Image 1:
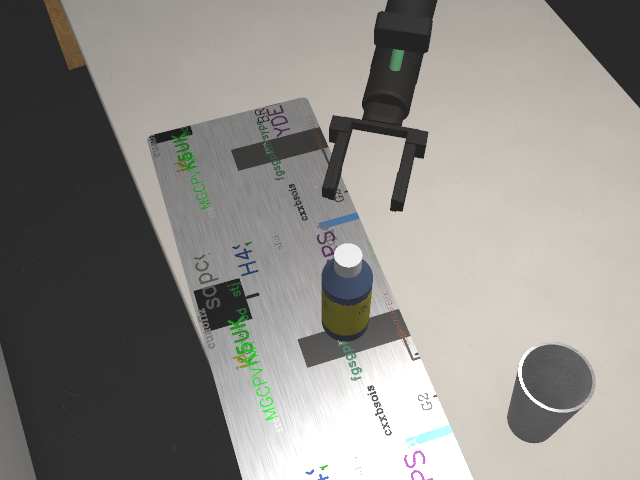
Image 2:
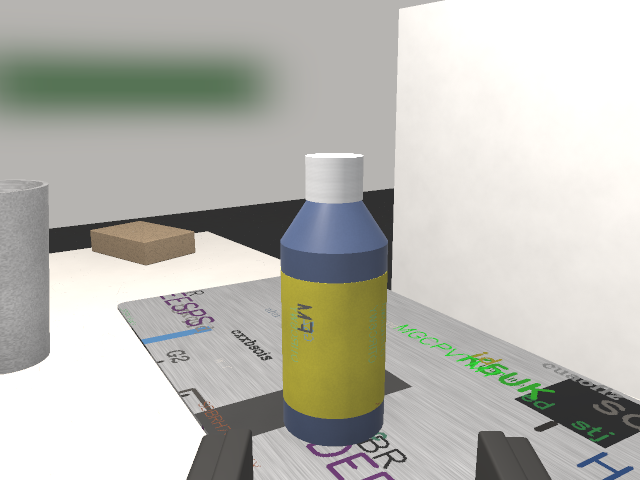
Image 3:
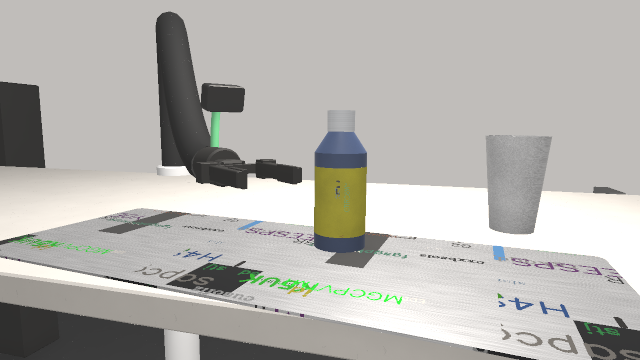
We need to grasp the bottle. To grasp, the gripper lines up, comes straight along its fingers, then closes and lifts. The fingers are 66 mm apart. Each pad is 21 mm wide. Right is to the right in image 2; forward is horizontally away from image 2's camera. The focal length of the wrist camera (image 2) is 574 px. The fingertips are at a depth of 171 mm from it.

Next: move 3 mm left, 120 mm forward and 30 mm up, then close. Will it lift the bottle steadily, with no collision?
Yes.

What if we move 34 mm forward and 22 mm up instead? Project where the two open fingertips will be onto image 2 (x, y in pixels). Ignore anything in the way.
[262, 348] and [453, 349]
